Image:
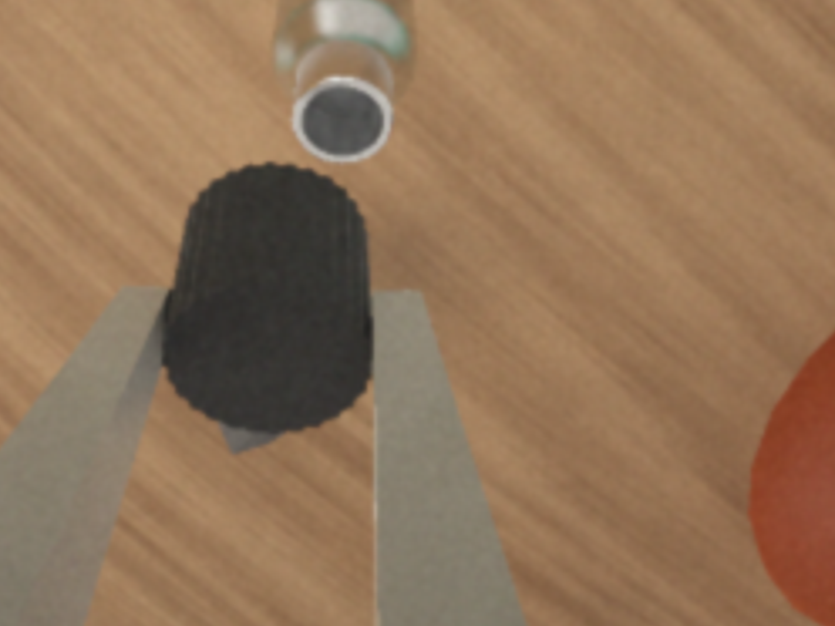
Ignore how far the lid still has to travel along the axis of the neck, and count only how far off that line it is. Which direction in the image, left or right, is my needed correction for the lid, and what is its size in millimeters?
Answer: Right, 7 mm
